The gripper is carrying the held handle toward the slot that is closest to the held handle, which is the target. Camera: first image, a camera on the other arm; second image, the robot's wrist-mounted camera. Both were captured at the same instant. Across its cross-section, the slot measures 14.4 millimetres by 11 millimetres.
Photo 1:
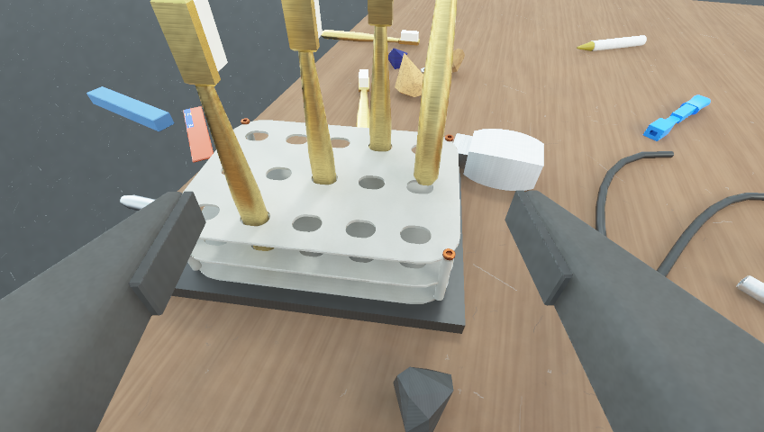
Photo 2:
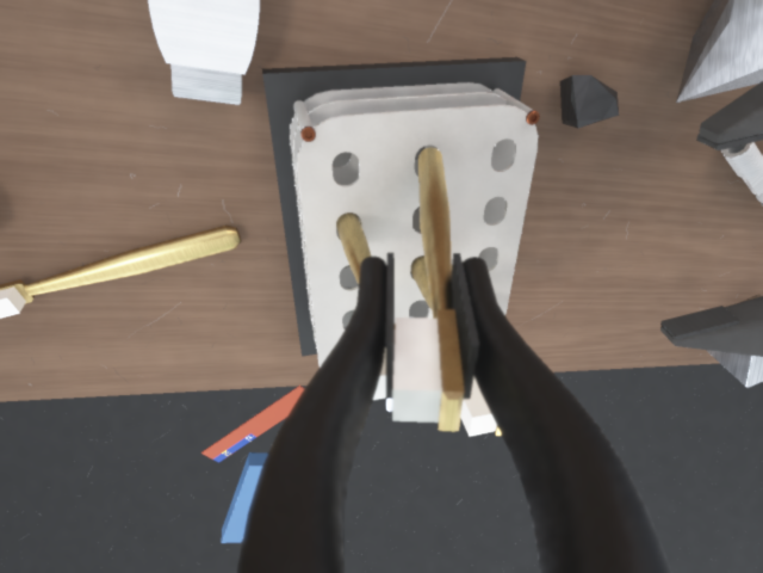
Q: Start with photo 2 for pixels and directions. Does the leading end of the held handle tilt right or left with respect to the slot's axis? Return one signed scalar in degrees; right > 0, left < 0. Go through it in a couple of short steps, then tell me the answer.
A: Leading end at x=430, y=159
50 mm back along its center line: x=434, y=219
If it were straight, that would be at x=477, y=217
The difference has a component of 40.8 px left
At about 3.0 px/mm, that's 40.8 / 3.0 = 13.6 mm
Its tail end leans asin(13.6 / 50) = 16° that way, so its leading end points right
So: 16
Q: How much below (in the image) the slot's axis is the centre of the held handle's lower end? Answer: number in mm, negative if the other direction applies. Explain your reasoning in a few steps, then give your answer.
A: Leading end at x=430, y=159, slot at x=427, y=162
Gap along the axis ≈ 2.9 mm
Pushed straight in, it lands at x=427, y=156
Its miss has a component of 5.7 px up in the image
Scale that way ≈ 2.38 px/mm
Offset = 5.7 / 2.38 = 2.4 mm
So: -2.4
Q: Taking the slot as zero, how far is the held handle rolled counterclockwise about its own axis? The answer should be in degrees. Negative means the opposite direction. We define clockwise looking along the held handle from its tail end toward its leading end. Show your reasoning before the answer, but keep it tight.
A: Across its leading end, its midline runs from x=423, y=159 to x=437, y=159
Matched to the slot, that would run from x=423, y=159 to x=437, y=159
So it's rolled about 0°
So: 0
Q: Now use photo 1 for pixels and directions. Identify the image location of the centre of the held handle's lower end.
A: x=424, y=183
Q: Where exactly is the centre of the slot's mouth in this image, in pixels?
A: x=419, y=186
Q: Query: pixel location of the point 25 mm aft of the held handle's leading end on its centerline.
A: x=430, y=136
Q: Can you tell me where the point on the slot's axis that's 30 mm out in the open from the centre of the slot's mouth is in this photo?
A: x=425, y=138
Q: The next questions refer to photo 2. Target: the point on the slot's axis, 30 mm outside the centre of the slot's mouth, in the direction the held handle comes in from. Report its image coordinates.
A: x=452, y=193
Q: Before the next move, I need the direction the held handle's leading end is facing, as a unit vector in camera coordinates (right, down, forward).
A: [0.04, -0.59, 0.81]
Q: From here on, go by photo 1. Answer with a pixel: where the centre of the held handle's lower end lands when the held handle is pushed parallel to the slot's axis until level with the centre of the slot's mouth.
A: x=424, y=187
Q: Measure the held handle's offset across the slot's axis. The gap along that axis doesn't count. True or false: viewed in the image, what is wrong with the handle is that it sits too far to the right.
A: True
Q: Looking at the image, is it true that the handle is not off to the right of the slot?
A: No
